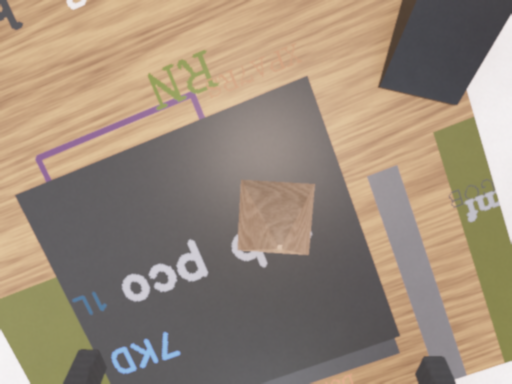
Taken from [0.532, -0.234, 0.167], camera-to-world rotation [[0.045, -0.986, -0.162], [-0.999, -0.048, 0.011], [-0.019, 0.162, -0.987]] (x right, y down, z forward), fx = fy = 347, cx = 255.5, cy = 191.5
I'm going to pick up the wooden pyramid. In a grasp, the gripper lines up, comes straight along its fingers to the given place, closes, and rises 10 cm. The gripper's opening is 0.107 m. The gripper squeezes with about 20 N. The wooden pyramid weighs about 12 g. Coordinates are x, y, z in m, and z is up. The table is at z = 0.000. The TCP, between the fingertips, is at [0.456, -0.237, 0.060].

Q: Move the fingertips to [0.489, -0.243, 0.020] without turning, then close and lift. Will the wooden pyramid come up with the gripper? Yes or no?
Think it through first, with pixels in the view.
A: Open fingertips: [156, 234] and [400, 238]
Their height above the table: 0.020 m
Way in: clear.
The fingers overlap it by 0.013 m from their tips.
Width at the pads: 0.021 m
Once gripped, the pads press on it about 20° from head-on.
Weight: about 12 g
Center of mass: [276, 223]
The pads can hold that.
Answer: Yes
